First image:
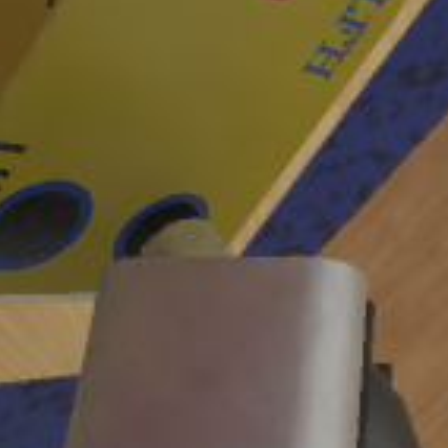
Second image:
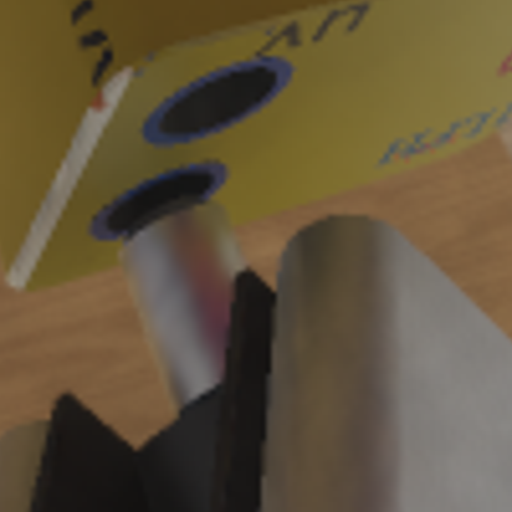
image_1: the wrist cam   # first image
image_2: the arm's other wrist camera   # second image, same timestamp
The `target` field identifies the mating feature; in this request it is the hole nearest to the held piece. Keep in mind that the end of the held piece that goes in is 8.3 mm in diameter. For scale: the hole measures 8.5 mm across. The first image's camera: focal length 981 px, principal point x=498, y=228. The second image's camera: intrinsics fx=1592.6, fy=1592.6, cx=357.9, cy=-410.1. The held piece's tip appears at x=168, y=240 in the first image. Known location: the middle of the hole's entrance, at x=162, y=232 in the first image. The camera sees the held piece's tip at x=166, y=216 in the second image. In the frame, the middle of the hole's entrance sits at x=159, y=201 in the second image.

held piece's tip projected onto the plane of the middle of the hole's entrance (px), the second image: x=160, y=200
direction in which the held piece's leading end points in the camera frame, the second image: [-0.42, -0.72, 0.55]
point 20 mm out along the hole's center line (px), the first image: x=274, y=371
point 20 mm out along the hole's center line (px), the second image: x=264, y=482
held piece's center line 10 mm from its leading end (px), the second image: x=217, y=352
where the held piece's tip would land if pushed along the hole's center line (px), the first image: x=161, y=232
